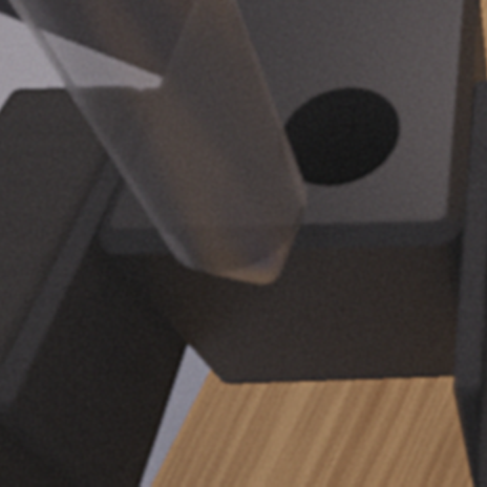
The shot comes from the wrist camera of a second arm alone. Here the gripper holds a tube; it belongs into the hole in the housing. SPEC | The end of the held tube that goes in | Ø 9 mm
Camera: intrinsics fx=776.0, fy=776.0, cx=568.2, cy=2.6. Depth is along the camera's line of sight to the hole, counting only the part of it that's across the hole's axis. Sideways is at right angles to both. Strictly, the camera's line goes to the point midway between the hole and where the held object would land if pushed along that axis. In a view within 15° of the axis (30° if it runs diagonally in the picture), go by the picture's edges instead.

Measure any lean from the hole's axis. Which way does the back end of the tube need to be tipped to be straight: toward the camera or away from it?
The back end needs to be tipped toward the camera.
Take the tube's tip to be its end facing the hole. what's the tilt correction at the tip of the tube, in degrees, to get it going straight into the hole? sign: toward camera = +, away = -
-2°
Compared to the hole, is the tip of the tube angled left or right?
Left.
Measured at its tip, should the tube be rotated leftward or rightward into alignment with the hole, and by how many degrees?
Rightward, 2°
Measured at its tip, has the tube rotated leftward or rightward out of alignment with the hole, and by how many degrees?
Leftward, 2°
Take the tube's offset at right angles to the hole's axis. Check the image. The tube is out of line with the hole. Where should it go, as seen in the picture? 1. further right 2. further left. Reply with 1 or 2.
1
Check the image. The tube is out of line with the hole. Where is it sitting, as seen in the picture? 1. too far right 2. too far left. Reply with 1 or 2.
2
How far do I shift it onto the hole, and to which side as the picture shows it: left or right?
9.2 mm to the right
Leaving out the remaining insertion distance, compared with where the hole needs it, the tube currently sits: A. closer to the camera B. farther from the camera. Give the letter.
A
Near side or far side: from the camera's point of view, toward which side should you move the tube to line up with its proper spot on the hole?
Far side
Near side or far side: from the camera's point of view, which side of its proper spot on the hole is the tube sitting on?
Near side
